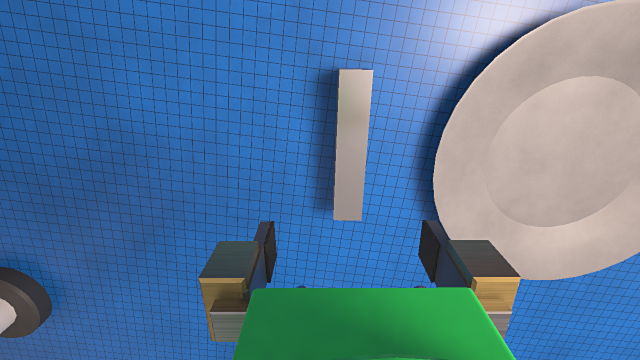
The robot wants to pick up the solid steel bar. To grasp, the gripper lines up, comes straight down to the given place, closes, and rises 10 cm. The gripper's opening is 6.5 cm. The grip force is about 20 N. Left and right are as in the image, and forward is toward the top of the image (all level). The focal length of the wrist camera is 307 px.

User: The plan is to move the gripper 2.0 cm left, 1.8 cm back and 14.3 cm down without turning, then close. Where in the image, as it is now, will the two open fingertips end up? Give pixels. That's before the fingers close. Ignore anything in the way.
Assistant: (277, 167) and (349, 167)

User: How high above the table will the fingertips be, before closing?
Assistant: 1.7 cm

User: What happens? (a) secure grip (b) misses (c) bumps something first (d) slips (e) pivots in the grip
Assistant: c

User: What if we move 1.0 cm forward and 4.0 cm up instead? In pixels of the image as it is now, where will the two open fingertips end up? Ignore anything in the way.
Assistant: (256, 281) and (459, 280)

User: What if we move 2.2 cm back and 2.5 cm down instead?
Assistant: (284, 246) and (401, 245)

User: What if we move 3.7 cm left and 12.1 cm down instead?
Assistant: (252, 156) and (331, 155)

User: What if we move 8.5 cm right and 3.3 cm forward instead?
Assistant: (478, 171) and (639, 170)

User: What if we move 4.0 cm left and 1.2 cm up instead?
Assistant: (177, 253) and (332, 252)

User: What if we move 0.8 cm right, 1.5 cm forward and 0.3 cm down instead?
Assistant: (293, 205) and (440, 203)

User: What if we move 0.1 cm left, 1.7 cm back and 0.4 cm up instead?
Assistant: (274, 273) and (415, 273)

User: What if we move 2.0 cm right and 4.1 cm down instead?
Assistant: (321, 199) and (435, 198)
